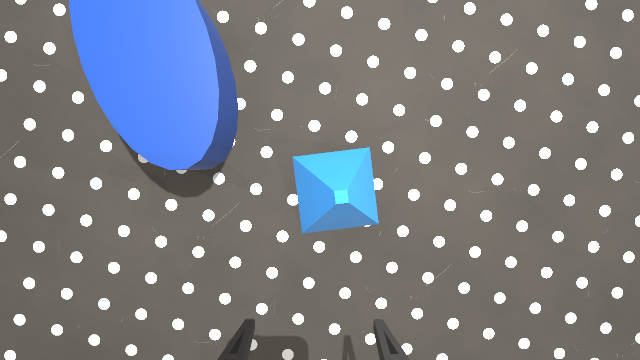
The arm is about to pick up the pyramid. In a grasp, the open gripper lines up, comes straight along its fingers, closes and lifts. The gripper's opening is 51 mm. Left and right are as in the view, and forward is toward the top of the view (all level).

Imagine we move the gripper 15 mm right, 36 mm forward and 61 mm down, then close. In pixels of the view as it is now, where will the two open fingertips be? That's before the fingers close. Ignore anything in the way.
(298, 218) and (380, 218)

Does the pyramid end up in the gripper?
No

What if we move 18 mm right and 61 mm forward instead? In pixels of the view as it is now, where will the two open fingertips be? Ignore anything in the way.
(297, 182) and (417, 183)

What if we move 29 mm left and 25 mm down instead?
(207, 299) and (307, 299)

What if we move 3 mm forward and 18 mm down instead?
(262, 299) and (367, 300)

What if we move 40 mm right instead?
(348, 322) and (465, 323)

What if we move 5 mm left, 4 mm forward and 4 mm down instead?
(244, 310) and (359, 311)

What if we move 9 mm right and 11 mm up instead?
(272, 336) and (401, 337)

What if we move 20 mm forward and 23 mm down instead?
(263, 260) and (365, 261)
